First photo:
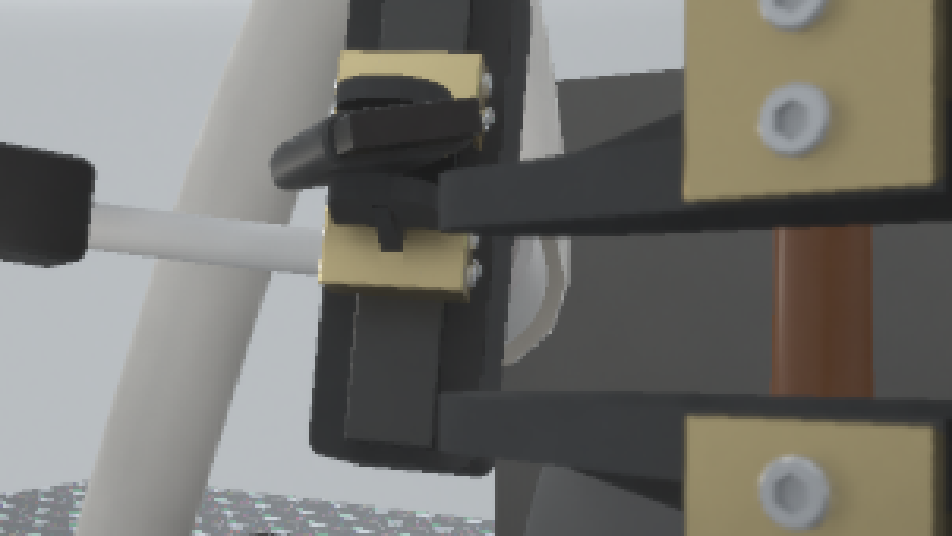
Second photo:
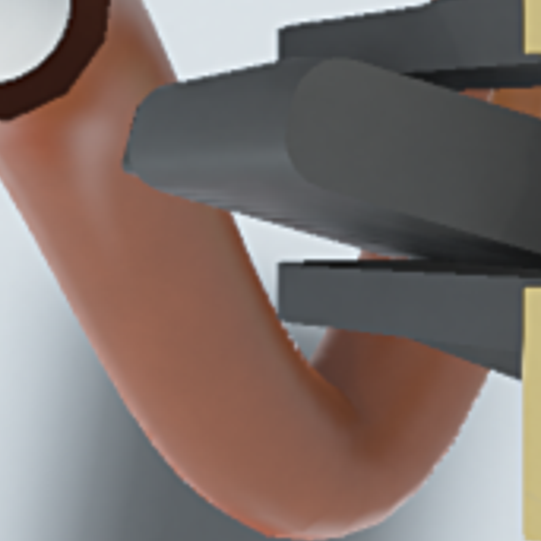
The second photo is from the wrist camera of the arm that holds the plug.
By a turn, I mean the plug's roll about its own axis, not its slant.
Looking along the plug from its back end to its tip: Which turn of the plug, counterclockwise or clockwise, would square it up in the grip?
Counterclockwise

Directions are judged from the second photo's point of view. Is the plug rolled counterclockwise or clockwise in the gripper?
Clockwise
